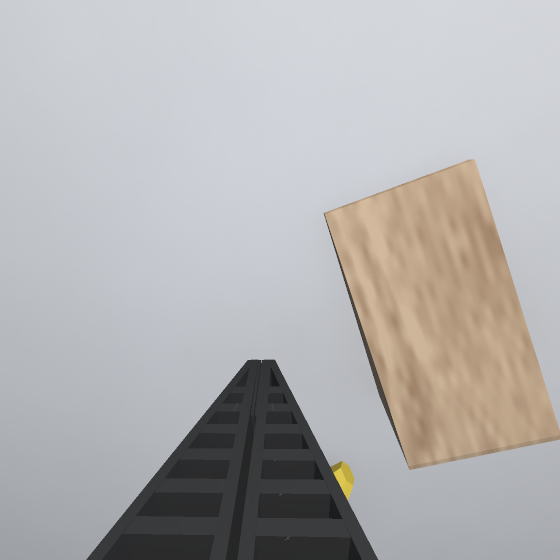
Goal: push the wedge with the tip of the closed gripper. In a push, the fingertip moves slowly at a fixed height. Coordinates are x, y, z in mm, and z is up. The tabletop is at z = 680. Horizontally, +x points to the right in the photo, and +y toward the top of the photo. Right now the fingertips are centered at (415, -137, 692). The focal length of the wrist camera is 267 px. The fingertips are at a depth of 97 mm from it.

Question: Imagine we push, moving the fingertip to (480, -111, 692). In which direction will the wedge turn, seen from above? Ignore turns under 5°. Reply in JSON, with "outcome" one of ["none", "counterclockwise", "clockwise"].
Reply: {"outcome": "clockwise"}

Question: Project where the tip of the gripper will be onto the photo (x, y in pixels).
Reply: (462, 316)

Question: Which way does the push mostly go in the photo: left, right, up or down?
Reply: right
